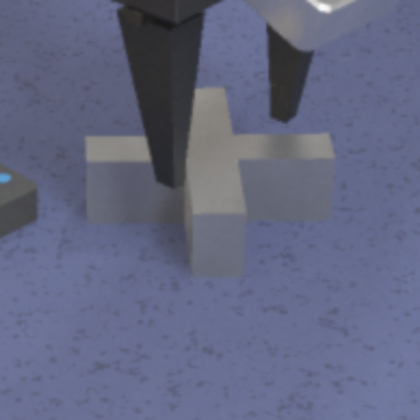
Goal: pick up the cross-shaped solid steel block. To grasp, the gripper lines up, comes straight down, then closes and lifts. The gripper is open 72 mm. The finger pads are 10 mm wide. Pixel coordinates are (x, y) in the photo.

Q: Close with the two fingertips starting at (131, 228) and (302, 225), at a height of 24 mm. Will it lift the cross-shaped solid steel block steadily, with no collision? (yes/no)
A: no
